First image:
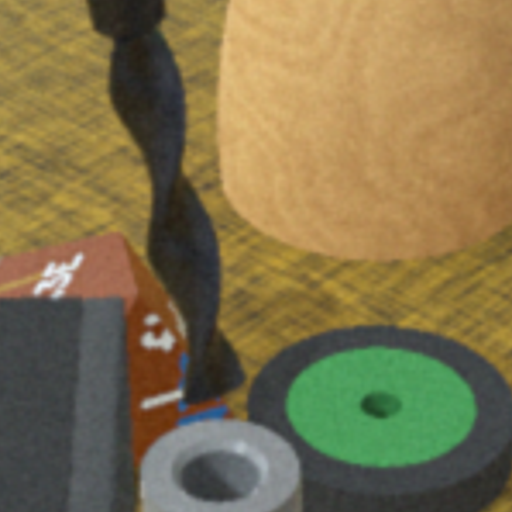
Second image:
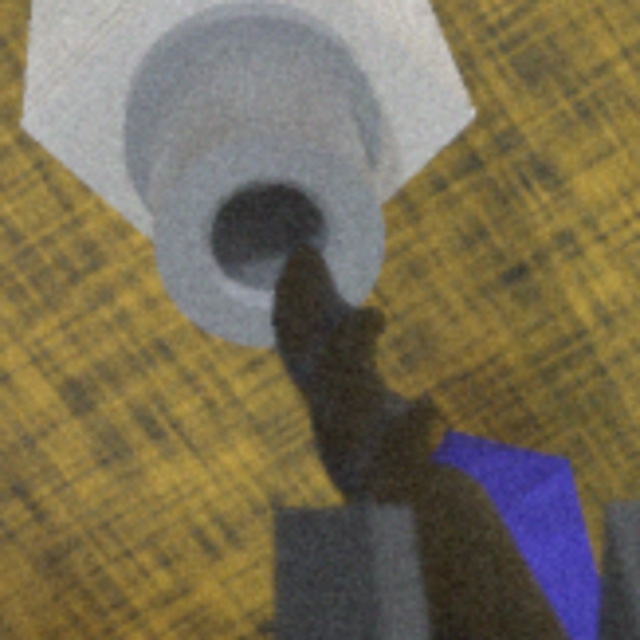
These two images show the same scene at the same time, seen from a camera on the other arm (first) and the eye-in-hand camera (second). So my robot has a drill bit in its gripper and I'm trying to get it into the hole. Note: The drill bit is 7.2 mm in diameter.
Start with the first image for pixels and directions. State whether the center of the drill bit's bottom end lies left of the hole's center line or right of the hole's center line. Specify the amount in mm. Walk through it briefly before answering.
Leading end at (214, 389), hole at (220, 470)
Gap along the axis ≈ 8.3 mm
Pushed straight in, it lands at (216, 455)
Its miss has a component of 3.6 px left
Scale that way ≈ 9.83 px/mm
Offset = 3.6 / 9.83 = 0.4 mm
Answer: 0.4 mm left

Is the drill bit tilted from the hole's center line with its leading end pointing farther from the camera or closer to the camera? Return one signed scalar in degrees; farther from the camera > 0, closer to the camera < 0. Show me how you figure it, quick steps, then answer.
If it were straight, the drill bit would be seen about 53° from end-on
It's seen about 54° from end-on
Its rear end leans 54 - 53 = 1° farther from the camera, so its leading end points closer to the camera
Answer: -1

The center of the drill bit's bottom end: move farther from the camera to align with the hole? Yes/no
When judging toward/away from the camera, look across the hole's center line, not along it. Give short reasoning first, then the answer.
The first image: leading end at (214, 389), hole at (220, 470)
The second image: leading end at (312, 294), hole at (269, 243)
Let g be the gap along the axis, d the offset away from the first image's camera, and s the offset to the right in the first image
s ≈ -0.4 mm
In the first image it looks 7.9 mm out along the axis: 0.78 g + 0.63 d = 7.9
In the second image it looks 2.2 mm across the axis (right is positive): 0.94 d - 0.35 s = 2.2
Solving: g = 8.4 mm, d = 2.2 mm
Answer: No

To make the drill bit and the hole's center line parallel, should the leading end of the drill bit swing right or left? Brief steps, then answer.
Leading end at (214, 389)
30 mm back along its center line: (155, 132)
If it were straight, that would be at (207, 129)
The difference has a component of 51.8 px left
At about 10.52 px/mm, that's 51.8 / 10.52 = 4.9 mm
Its rear end leans asin(4.9 / 30) = 9° that way, so its leading end points right
Answer: Left
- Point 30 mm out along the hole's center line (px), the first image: (213, 217)
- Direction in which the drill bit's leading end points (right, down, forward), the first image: [0.19, 0.90, 0.40]
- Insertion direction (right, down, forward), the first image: [0.02, 0.91, 0.42]
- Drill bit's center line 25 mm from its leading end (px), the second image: (370, 416)
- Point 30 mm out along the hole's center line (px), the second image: (304, 453)
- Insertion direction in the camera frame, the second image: [-0.03, -0.35, 0.94]
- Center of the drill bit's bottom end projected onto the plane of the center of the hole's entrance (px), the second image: (302, 243)
